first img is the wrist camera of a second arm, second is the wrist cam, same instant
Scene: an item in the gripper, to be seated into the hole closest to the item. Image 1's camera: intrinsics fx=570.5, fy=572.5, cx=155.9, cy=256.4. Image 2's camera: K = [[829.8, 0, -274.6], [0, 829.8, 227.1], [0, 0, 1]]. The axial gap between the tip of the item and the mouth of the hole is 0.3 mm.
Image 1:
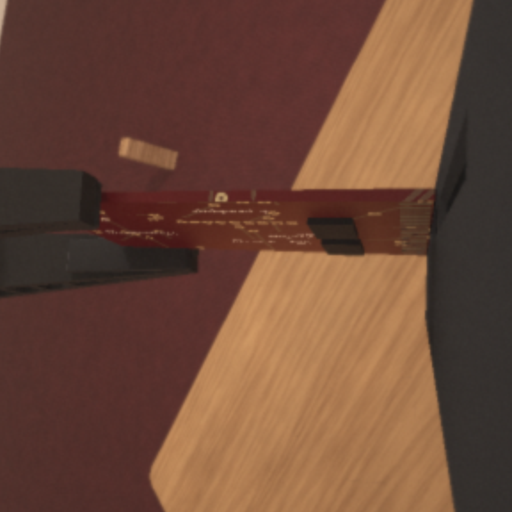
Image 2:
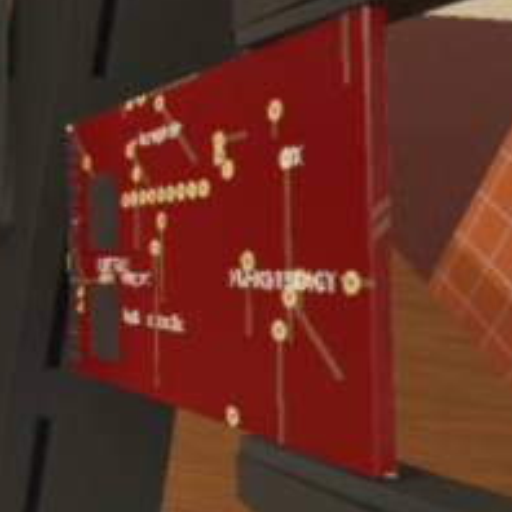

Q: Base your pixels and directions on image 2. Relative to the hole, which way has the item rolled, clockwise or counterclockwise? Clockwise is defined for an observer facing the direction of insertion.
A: counterclockwise

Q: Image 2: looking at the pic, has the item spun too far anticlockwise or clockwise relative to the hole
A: anticlockwise

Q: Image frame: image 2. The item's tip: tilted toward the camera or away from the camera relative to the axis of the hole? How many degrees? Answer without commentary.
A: away, 1°

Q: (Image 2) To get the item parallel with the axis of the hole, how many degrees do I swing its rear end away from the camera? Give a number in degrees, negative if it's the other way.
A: +1

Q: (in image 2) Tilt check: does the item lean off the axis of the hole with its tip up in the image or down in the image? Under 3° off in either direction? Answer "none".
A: none
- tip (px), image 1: x=431, y=228
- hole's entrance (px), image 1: x=433, y=229
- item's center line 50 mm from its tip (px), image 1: x=125, y=224
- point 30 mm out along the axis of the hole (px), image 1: x=234, y=228
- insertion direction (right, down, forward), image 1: [0.91, 0.02, -0.42]
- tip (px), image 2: x=73, y=247
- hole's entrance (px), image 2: x=73, y=247
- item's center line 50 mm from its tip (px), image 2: x=296, y=241
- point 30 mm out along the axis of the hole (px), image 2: x=181, y=247
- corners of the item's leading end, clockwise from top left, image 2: x=66, y=126, x=78, y=126, x=80, y=368, x=69, y=368
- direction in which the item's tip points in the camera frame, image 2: [0.04, 0.03, 1.00]
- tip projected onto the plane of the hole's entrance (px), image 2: x=73, y=247
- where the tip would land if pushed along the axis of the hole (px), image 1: x=433, y=228
